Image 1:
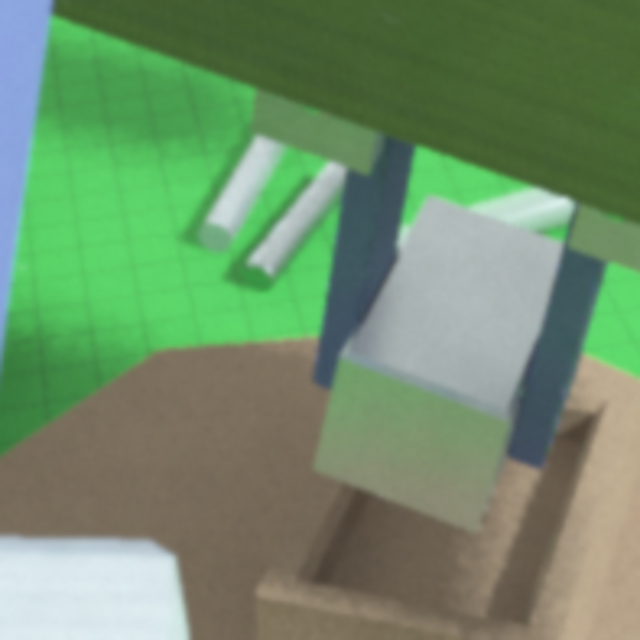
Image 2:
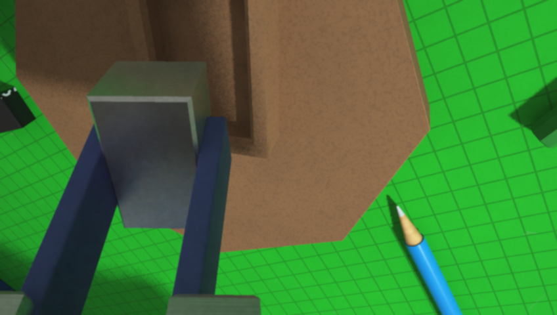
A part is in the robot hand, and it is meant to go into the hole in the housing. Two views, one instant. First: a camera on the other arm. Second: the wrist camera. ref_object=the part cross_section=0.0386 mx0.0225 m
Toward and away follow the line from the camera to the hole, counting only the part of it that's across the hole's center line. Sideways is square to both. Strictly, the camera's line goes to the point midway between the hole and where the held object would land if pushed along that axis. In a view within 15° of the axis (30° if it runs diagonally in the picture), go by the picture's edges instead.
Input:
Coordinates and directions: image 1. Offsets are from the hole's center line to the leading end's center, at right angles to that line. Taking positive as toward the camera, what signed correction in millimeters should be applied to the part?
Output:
-8 mm
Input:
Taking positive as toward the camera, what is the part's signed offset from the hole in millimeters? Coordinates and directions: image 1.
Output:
+8 mm
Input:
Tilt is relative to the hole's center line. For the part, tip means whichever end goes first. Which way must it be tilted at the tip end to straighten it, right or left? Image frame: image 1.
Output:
right
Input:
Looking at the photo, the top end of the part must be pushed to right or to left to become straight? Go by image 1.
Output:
left
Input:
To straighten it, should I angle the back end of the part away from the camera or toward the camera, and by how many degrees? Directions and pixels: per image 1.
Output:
Away from the camera, 4 degrees
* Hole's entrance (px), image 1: [459, 485]
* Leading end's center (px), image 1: [435, 413]
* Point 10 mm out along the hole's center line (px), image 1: [457, 428]
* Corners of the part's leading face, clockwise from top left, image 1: [403, 309], [540, 360], [470, 531], [319, 472]
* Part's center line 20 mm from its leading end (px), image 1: [466, 300]
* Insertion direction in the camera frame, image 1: [0.05, 0.92, 0.40]
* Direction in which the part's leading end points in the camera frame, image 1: [-0.19, 0.87, 0.46]
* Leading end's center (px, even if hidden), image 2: [172, 126]
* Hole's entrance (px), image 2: [199, 70]
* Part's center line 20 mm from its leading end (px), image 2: [153, 169]
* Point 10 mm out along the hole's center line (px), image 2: [184, 84]
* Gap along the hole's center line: 19 mm
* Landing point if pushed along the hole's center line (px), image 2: [200, 96]
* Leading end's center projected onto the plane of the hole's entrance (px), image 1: [439, 524]
